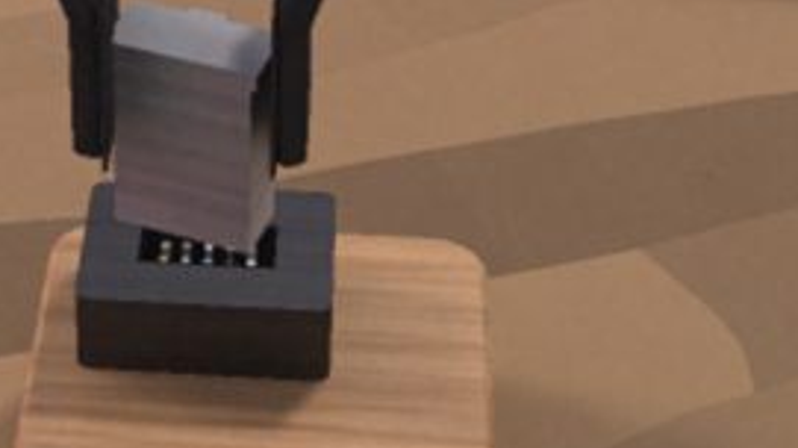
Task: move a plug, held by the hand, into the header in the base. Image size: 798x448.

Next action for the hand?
Roll the plug 18° counterclockwise, as seen from its top. Shift the plug 1.5 mm right and 11.2 mm away from the camera. Then slide it straight in.
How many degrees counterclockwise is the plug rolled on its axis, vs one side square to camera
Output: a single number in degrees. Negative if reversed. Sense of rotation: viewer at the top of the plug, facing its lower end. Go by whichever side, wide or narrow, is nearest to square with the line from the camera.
-22
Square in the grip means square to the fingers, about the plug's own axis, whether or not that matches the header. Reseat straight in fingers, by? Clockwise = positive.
-18°
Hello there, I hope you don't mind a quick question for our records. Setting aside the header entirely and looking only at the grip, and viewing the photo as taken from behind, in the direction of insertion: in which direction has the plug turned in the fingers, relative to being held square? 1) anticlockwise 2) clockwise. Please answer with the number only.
2
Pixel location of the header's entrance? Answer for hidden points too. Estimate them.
(208, 243)
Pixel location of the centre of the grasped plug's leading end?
(194, 217)
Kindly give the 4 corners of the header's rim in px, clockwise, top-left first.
(142, 218), (278, 225), (275, 269), (136, 262)
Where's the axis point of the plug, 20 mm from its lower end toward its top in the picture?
(193, 67)
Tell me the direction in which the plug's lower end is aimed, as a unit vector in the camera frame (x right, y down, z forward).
[0.03, 0.86, 0.51]
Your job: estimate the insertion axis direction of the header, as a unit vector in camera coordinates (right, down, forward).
[0.03, 0.86, 0.51]
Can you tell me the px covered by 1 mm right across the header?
8.7
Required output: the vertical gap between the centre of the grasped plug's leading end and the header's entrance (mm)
12.9 mm
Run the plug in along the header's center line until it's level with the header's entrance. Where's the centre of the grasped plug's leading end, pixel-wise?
(195, 308)
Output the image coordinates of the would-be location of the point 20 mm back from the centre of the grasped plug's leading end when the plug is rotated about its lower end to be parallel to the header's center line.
(193, 67)
